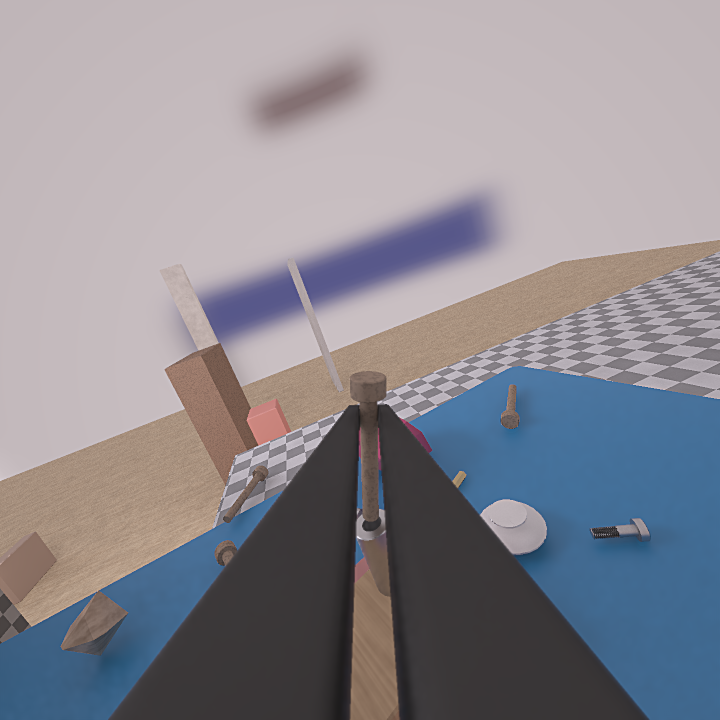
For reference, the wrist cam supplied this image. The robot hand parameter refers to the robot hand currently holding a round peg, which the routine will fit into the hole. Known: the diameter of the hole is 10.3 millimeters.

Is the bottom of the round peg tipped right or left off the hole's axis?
left

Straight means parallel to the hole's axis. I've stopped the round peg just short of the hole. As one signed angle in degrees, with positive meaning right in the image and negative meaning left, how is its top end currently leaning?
17°

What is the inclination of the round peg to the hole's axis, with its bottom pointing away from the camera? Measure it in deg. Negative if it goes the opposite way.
5

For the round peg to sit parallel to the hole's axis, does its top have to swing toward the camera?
no

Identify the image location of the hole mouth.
(371, 523)

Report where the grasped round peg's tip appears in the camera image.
(370, 515)

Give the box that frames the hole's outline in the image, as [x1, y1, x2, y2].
[362, 515, 381, 531]

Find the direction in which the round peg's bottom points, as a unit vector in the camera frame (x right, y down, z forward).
[0.03, 0.96, 0.27]

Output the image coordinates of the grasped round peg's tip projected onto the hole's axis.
(369, 516)

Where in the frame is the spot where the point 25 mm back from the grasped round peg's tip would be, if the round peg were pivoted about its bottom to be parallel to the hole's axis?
(354, 474)

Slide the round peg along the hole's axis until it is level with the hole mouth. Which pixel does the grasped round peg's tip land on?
(373, 521)

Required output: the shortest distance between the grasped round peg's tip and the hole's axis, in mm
1.1 mm
